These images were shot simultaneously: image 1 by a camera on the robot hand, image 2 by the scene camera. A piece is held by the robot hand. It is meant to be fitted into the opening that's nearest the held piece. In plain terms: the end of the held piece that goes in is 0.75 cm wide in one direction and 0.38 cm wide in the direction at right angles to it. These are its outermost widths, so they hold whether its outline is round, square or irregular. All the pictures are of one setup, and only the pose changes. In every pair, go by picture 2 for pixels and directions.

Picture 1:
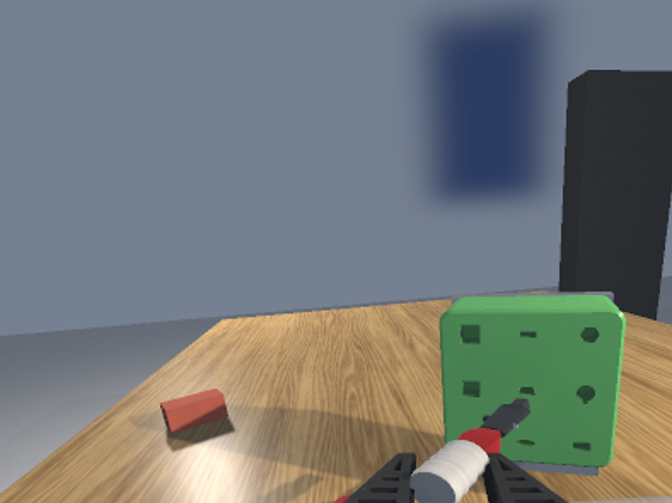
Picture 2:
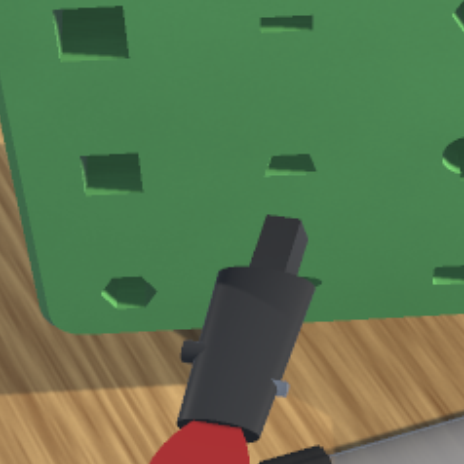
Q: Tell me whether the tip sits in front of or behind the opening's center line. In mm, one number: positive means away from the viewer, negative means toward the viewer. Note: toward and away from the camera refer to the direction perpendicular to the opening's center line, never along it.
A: 1.0

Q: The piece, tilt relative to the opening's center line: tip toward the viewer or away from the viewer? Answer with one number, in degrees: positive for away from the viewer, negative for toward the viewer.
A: 4.7

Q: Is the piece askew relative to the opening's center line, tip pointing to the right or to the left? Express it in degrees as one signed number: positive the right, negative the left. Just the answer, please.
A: 15.7

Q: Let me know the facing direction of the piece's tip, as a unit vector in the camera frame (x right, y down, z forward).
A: [0.23, -0.71, 0.67]

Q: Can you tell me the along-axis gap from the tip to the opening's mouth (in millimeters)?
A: 11.5

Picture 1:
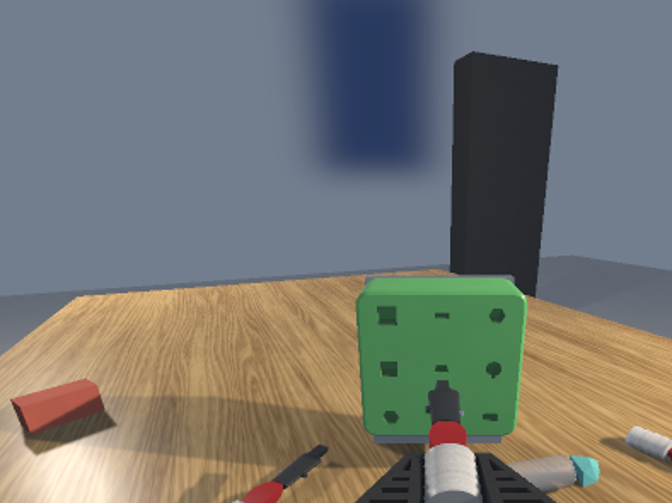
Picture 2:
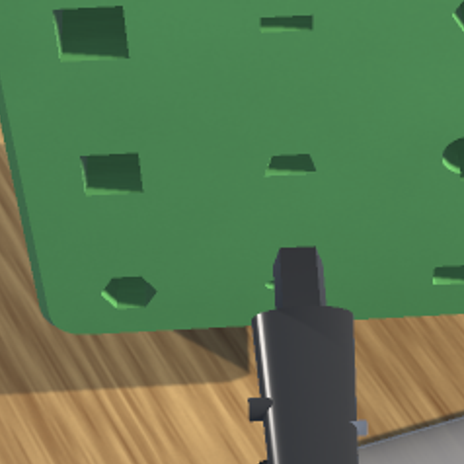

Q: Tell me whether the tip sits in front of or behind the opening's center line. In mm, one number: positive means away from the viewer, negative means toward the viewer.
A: 0.0

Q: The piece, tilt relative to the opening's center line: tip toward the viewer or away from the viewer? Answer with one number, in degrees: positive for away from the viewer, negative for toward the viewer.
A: 0.0

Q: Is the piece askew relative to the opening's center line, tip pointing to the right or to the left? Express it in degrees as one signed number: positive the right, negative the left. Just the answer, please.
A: 0.0

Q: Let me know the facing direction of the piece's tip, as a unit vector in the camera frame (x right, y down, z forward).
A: [-0.05, -0.77, 0.64]

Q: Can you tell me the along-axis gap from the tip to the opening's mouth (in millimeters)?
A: 18.5

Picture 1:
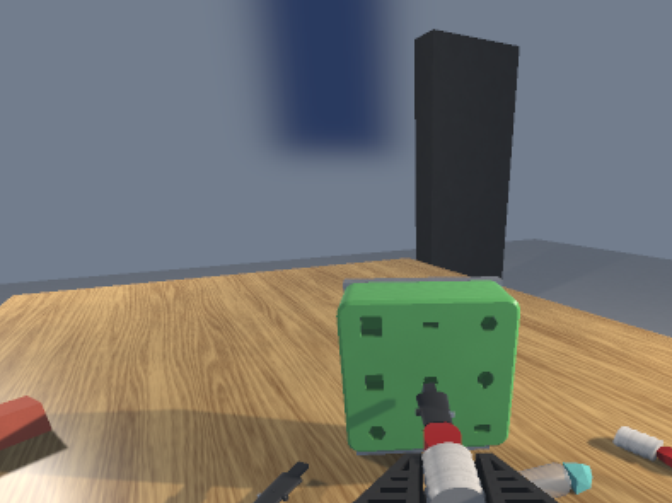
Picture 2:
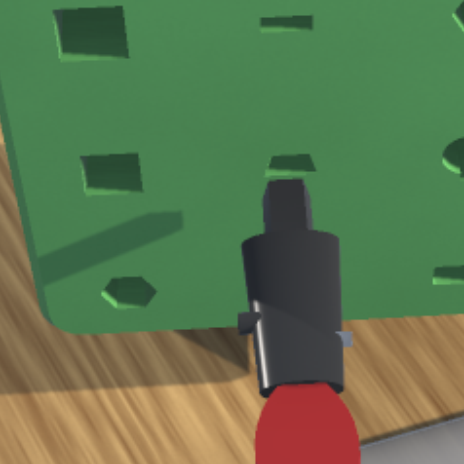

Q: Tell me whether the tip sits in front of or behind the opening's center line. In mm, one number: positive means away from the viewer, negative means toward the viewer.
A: 1.2

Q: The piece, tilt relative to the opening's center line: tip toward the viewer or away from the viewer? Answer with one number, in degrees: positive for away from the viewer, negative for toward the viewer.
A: 3.5

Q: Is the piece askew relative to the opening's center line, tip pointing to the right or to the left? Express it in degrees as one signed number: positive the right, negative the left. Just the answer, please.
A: -0.3

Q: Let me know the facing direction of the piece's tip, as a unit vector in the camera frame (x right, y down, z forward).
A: [-0.05, -0.73, 0.68]

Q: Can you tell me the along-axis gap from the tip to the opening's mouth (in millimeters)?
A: 3.7
